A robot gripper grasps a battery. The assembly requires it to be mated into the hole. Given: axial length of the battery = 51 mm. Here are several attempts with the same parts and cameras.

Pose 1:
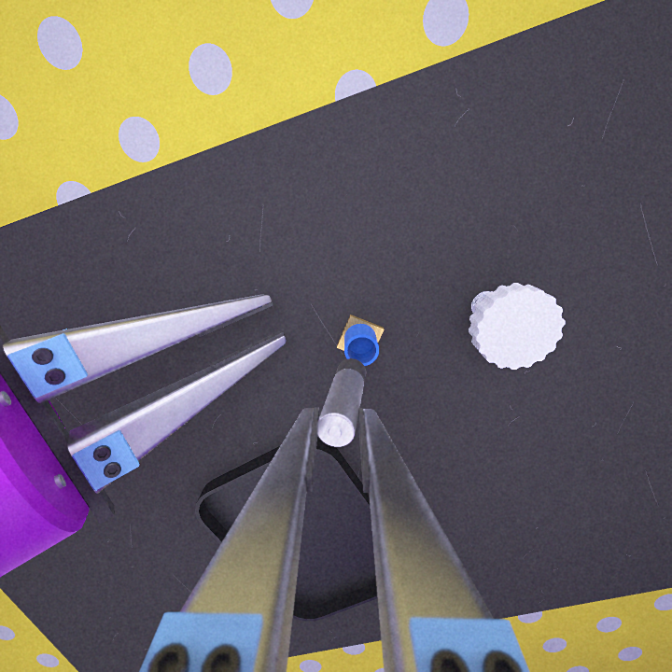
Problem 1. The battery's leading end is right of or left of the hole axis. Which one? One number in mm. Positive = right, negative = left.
-6.0
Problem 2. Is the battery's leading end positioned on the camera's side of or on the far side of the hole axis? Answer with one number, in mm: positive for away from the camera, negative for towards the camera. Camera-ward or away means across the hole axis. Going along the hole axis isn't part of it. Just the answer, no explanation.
5.0
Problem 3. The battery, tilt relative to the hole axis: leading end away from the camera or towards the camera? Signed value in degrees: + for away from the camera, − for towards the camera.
1.4
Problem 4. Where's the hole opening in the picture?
[361, 350]
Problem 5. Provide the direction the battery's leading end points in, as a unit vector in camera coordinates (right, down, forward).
[0.16, -0.34, 0.93]

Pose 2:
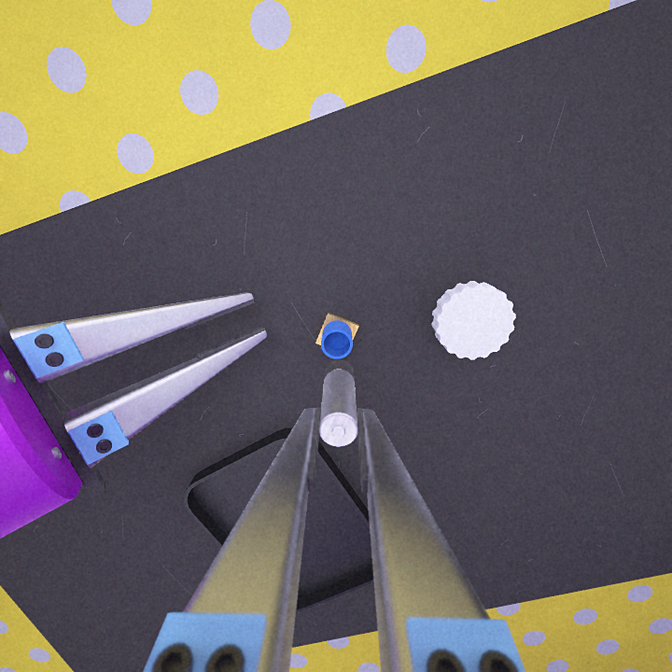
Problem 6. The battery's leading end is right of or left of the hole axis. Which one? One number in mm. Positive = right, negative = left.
1.7
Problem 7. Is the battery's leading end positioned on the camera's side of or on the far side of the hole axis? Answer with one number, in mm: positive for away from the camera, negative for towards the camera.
4.1
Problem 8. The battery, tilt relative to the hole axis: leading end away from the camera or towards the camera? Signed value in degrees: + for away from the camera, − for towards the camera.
-0.1
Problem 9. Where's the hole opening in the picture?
[336, 344]
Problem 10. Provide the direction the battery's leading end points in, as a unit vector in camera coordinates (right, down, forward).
[0.01, -0.33, 0.94]

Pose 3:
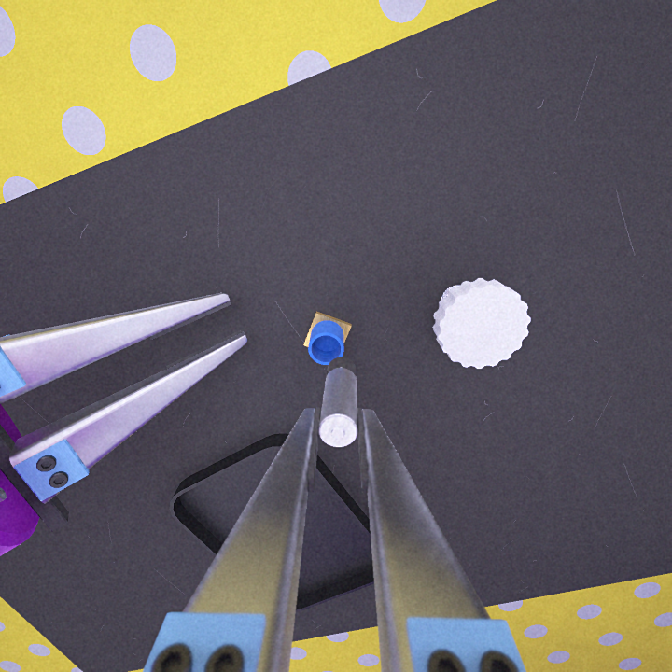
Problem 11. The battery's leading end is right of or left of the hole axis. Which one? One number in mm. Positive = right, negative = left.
8.2
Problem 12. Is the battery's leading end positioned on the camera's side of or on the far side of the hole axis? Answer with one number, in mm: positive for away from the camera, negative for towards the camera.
7.3
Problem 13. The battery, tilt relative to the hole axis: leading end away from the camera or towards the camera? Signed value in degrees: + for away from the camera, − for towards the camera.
1.9
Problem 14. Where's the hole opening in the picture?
[326, 349]
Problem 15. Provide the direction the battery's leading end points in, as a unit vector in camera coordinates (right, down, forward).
[0.04, -0.36, 0.93]

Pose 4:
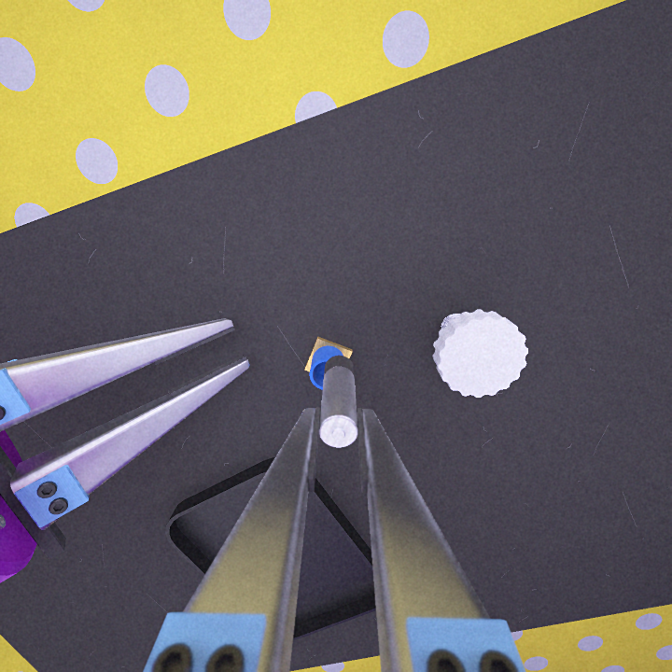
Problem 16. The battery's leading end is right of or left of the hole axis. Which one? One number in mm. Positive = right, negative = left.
5.8
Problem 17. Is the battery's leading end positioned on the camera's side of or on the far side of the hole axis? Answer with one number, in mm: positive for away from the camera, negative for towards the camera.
-6.5
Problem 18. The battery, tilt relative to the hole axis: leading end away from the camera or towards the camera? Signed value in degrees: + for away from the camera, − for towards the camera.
-2.0
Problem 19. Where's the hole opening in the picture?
[327, 374]
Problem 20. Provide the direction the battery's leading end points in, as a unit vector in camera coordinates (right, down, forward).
[0.01, -0.39, 0.92]

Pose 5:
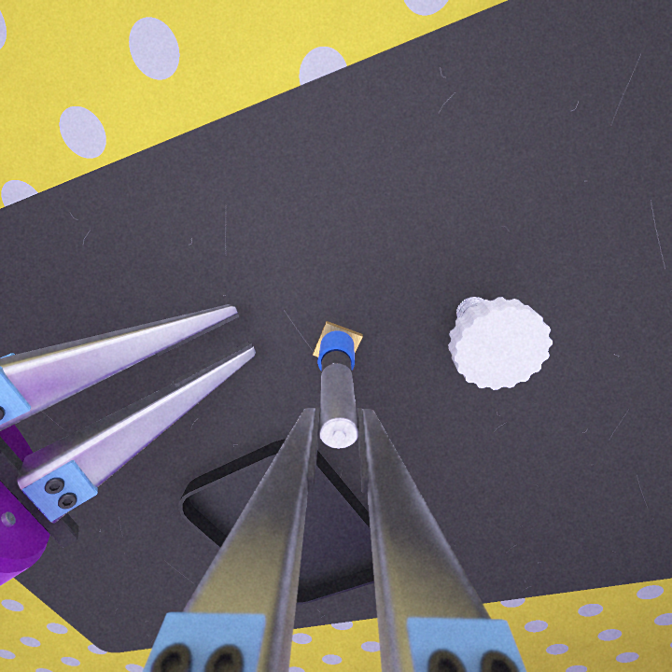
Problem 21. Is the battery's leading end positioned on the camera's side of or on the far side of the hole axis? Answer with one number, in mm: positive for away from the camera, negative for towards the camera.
0.2
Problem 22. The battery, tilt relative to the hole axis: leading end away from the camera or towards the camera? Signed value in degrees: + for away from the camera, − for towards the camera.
0.0
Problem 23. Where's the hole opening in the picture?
[336, 362]
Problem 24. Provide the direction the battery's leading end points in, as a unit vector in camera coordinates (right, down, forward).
[-0.02, -0.45, 0.89]

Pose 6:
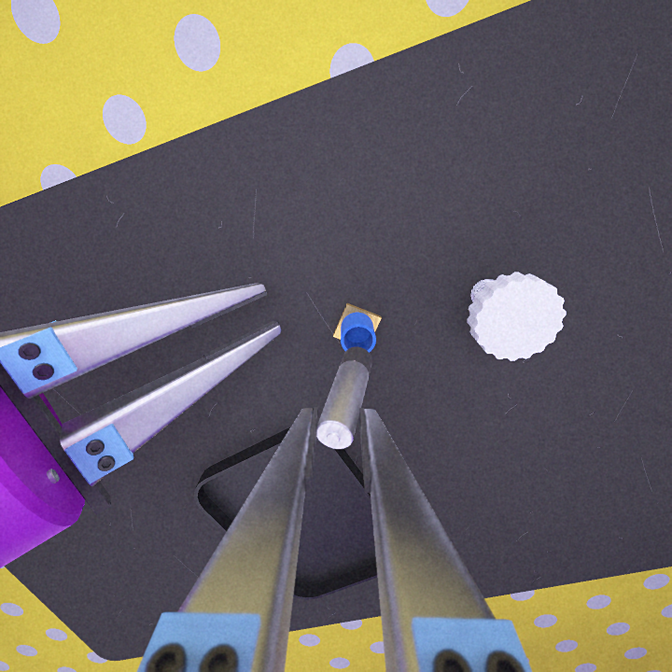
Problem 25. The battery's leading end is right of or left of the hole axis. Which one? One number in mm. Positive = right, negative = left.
-1.0
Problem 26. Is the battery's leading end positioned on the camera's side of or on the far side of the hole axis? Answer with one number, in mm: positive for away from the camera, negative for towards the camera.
3.5
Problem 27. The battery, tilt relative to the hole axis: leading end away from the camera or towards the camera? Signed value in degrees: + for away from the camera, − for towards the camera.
-6.6
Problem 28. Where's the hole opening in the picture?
[358, 340]
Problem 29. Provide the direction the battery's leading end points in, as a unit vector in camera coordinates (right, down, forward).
[0.23, -0.52, 0.82]

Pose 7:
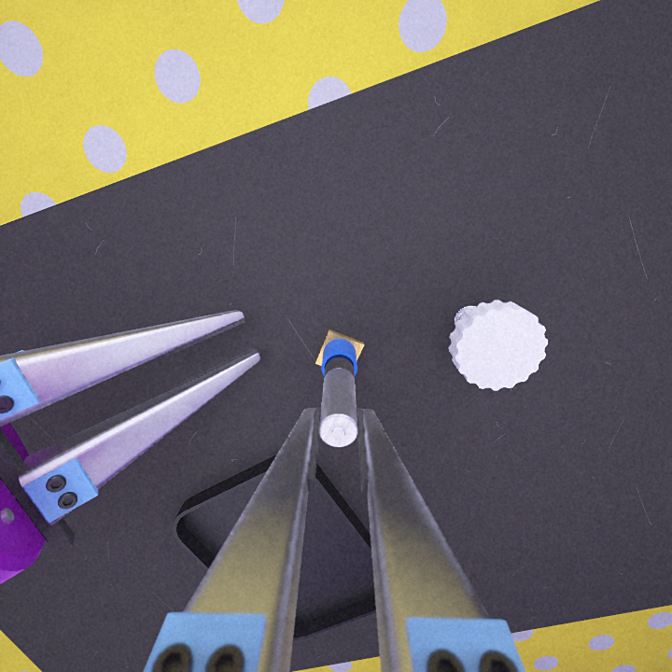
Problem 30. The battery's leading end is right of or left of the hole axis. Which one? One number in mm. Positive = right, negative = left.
0.0
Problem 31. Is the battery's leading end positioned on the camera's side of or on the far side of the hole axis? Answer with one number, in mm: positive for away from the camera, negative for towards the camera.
0.0
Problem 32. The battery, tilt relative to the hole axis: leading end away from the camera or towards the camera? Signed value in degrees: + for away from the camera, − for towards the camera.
0.0
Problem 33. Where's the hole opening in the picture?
[339, 368]
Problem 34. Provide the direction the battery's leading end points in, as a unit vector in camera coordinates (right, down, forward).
[0.01, -0.36, 0.93]

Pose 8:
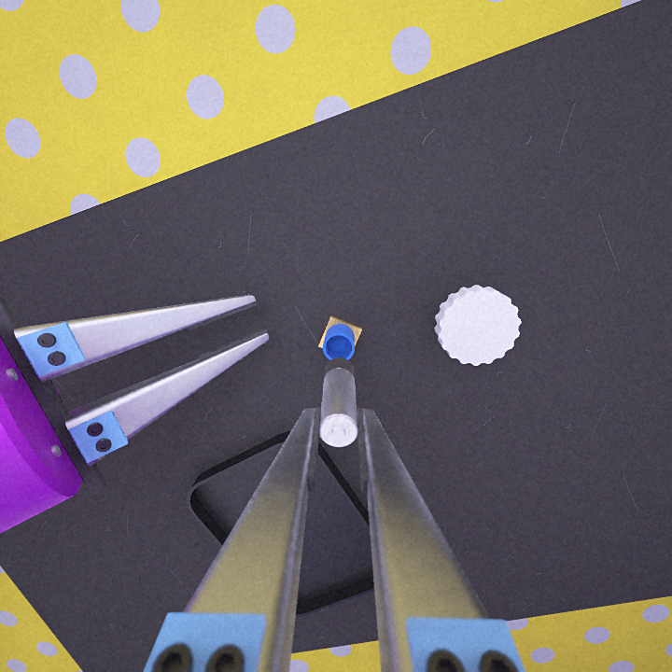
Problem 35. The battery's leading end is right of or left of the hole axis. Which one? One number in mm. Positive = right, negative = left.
1.8
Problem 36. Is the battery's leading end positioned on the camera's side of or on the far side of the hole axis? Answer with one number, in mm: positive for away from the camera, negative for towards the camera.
1.7
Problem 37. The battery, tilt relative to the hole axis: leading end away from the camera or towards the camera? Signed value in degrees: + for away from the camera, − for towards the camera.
-2.2
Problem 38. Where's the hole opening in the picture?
[338, 347]
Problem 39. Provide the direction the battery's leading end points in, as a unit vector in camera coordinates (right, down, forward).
[0.01, -0.36, 0.93]
